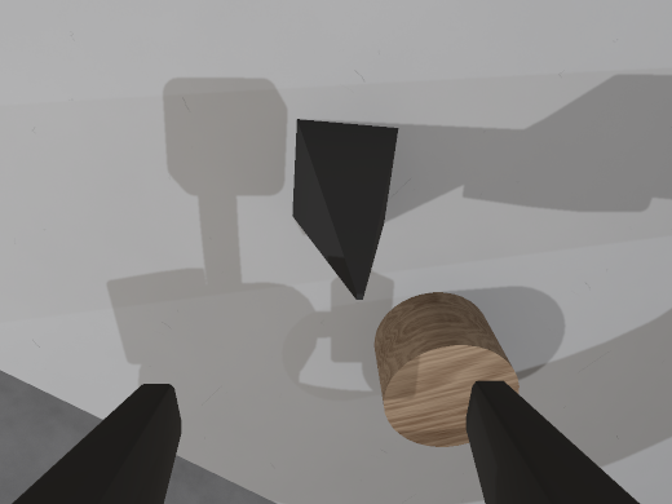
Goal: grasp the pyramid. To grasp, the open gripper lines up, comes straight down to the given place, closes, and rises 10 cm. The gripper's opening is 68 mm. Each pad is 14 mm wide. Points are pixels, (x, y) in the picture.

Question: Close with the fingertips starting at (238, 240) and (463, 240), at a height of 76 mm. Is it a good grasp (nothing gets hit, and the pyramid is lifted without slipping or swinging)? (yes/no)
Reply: yes
